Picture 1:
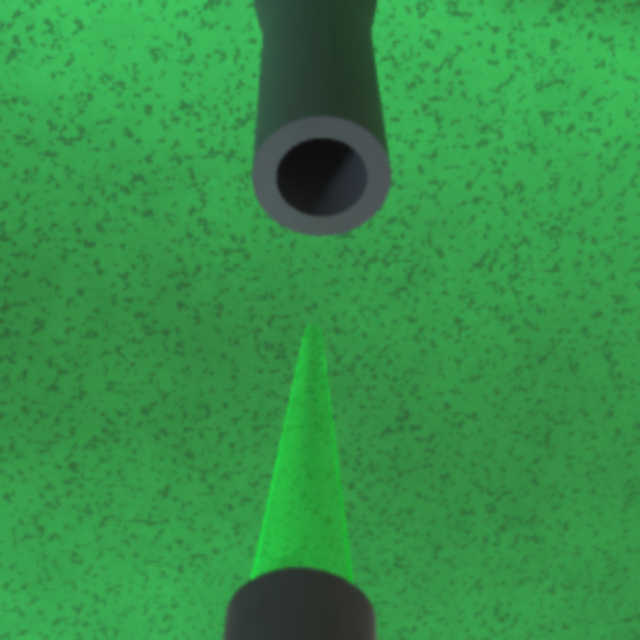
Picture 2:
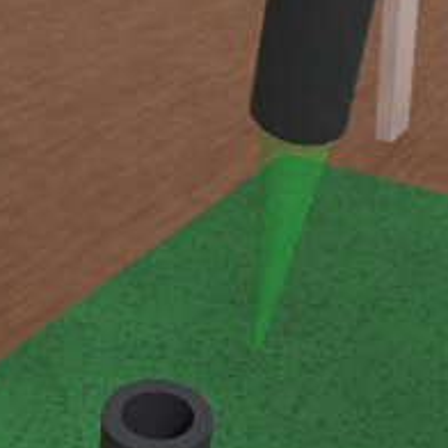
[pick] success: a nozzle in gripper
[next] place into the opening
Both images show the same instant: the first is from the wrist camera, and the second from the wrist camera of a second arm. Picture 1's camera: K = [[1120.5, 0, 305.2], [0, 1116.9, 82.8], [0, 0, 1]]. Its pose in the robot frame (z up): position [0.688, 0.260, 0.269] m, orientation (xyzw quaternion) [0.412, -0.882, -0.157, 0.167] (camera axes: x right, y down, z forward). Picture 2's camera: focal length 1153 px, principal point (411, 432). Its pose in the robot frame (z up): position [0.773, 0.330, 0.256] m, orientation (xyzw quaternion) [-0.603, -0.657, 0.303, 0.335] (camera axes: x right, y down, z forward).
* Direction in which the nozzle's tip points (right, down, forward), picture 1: [0.03, -0.43, 0.90]
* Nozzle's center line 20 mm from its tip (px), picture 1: (308, 434)
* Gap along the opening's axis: 7.0 mm
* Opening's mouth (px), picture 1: (321, 177)
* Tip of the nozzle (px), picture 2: (255, 345)
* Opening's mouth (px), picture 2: (158, 415)
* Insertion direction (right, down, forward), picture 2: [-0.21, 0.73, 0.65]
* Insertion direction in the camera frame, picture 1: [0.00, -0.44, 0.90]
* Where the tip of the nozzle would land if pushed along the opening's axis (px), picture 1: (312, 300)
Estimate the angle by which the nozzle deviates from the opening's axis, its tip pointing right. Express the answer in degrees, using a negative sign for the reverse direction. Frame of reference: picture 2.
-1
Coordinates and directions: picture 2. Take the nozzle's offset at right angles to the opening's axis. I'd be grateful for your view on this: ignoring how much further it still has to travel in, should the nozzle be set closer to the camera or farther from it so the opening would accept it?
closer
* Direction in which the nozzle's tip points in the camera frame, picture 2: [-0.23, 0.71, 0.67]
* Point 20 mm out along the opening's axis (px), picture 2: (166, 323)
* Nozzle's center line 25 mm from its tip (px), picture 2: (276, 231)
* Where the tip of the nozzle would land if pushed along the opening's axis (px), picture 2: (250, 375)
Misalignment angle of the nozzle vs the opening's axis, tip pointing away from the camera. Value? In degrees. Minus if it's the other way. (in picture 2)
2
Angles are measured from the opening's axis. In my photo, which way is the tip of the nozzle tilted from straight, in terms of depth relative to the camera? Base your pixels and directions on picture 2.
Away from the camera
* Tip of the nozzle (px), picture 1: (312, 331)
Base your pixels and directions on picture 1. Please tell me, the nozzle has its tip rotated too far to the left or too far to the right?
Too far to the right.
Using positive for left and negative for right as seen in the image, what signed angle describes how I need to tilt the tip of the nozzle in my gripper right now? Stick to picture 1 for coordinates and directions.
2°
